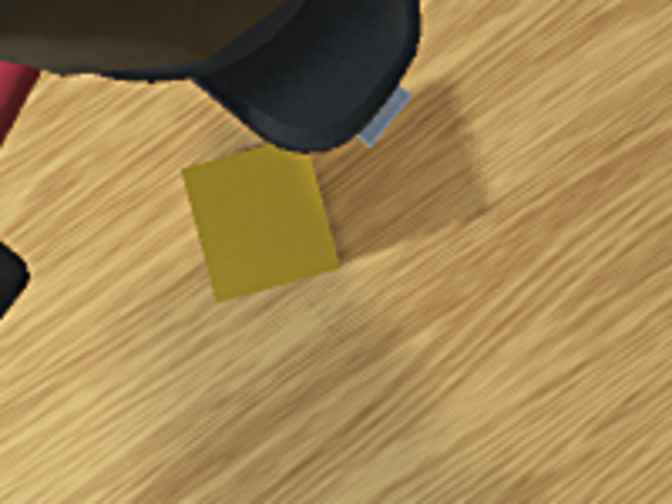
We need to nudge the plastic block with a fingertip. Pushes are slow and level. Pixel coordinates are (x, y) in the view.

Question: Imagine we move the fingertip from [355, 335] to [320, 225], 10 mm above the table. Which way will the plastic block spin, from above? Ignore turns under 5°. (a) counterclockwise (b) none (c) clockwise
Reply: a
